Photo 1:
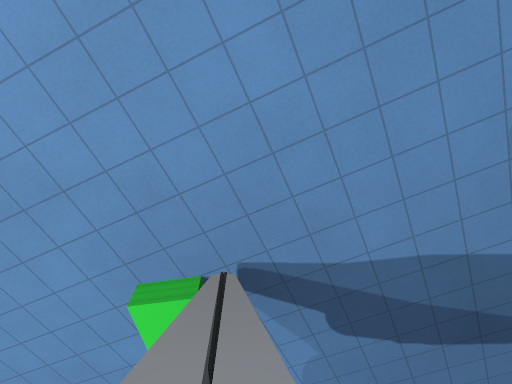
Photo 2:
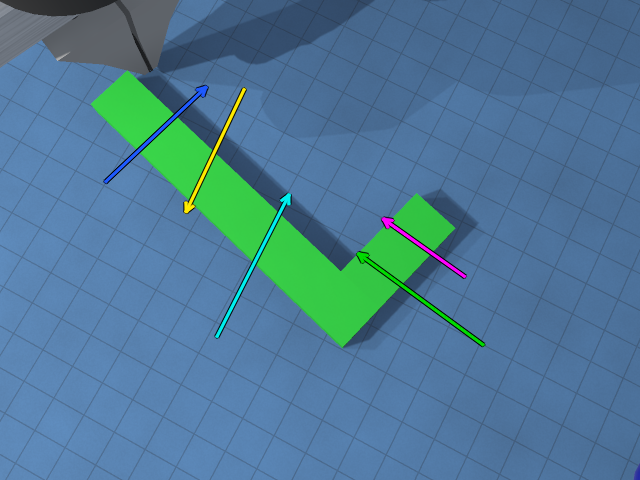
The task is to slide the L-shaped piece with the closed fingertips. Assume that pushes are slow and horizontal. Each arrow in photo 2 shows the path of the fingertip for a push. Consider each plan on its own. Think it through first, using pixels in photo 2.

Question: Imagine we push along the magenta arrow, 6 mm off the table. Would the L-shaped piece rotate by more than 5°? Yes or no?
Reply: Center of mass: (270, 216)
Path: (464, 276) to (383, 219)
Looking along the push, its line passes 30 mm right of the center of mass.
Pushing on the right turns it counterclockwise.
Answer: Yes

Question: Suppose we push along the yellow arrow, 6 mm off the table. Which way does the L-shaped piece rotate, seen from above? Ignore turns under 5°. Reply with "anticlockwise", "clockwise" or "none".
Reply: Center of mass: (270, 216)
Path: (244, 89) to (186, 211)
Looking along the push, its line passes 38 mm right of the center of mass.
Pushing on the right turns it counterclockwise.
Answer: anticlockwise
